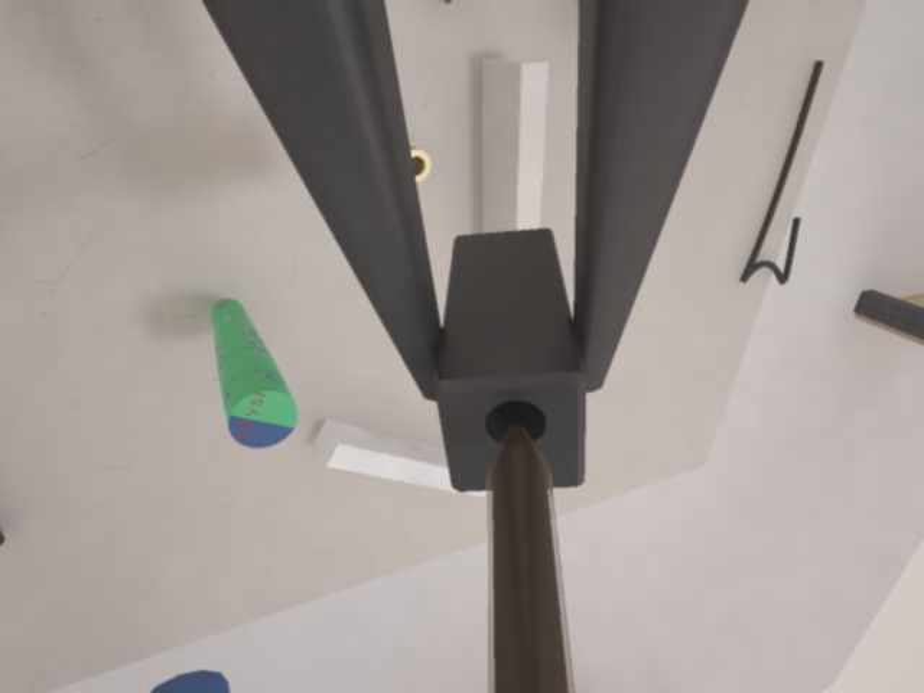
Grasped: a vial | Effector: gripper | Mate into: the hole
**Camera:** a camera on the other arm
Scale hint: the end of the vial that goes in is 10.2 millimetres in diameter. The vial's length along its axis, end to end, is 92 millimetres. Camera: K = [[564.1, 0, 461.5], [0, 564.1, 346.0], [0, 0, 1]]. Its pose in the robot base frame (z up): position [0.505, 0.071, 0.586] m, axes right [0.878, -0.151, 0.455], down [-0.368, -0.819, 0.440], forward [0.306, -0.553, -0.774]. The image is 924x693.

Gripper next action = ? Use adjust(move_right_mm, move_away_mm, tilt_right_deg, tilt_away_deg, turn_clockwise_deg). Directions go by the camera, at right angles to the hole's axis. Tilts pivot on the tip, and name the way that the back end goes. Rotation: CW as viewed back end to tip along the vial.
adjust(-0.1, 0.0, 0, -5, 0)
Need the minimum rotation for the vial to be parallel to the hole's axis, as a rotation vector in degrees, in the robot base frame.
[-4, 0, -2]
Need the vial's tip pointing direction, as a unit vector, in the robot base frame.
[0.50, 0.08, -0.86]
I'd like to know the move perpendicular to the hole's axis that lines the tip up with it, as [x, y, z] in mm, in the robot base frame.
[-0.1, 0.0, -0.1]
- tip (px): [516, 429]
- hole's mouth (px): [515, 424]
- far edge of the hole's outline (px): [516, 446]
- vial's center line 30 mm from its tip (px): [525, 597]
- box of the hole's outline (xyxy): [484, 400, 546, 446]
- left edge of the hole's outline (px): [484, 425]
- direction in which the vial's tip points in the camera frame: [0.03, -0.63, 0.78]
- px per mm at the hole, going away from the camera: 4.3
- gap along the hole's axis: 1.3 mm
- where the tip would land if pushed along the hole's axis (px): [516, 424]
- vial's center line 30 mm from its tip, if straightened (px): [525, 587]
